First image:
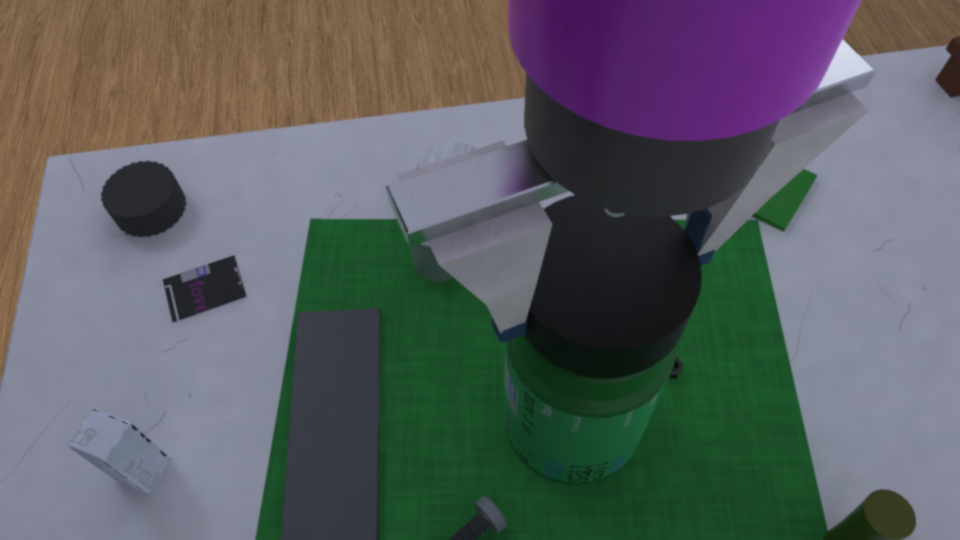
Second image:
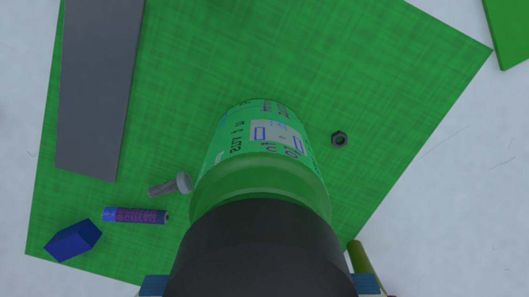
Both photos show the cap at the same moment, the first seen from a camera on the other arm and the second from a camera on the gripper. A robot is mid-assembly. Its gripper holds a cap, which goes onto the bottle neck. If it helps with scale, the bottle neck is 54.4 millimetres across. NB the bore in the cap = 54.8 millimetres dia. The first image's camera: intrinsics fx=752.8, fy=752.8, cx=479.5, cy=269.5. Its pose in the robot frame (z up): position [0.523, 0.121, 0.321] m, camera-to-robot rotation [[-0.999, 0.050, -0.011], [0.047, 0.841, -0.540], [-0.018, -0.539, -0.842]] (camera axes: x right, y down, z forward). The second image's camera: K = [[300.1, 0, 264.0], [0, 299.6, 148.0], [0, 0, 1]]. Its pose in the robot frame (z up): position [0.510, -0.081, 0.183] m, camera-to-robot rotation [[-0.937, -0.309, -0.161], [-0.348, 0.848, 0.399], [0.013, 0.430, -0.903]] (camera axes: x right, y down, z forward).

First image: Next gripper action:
It's lined up and straight, so guide it straight on.
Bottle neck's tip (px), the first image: [596, 308]
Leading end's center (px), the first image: [599, 298]
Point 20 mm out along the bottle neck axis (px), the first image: [603, 277]
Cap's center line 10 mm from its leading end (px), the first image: [602, 282]
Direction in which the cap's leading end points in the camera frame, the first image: [0.02, 0.54, 0.84]
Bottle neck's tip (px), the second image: [260, 250]
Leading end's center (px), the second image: [260, 265]
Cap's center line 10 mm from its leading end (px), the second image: [260, 289]
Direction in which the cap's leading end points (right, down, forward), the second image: [-0.01, -0.43, 0.90]
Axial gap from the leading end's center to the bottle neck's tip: 7 mm
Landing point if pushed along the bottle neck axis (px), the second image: [260, 250]
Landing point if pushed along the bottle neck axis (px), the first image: [596, 308]
